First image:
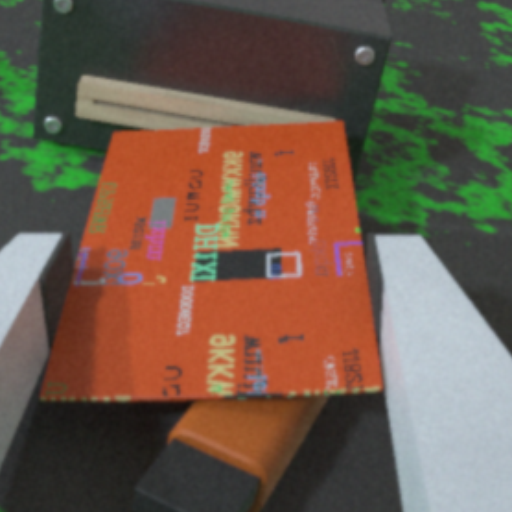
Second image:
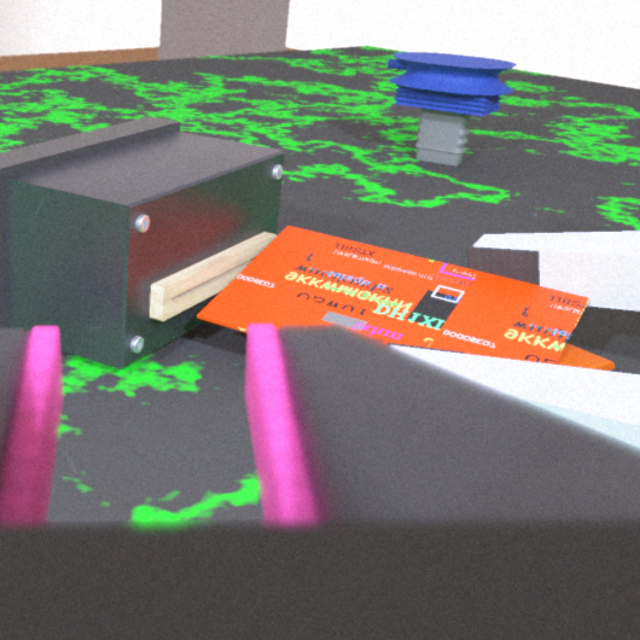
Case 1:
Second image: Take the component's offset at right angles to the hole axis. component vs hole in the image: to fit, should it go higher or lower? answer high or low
low
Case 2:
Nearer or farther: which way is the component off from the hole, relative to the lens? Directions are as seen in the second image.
Farther
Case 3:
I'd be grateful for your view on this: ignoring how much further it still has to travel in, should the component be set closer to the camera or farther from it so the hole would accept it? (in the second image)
closer
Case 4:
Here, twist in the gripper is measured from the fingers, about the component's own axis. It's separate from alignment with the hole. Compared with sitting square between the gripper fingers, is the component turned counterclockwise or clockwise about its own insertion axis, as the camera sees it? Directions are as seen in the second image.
Counterclockwise
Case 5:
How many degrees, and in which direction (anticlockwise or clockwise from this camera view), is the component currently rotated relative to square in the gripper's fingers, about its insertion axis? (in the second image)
2°, anticlockwise
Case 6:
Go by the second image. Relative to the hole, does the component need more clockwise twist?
Yes.
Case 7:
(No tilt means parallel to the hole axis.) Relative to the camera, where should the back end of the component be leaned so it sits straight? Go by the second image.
Toward the camera
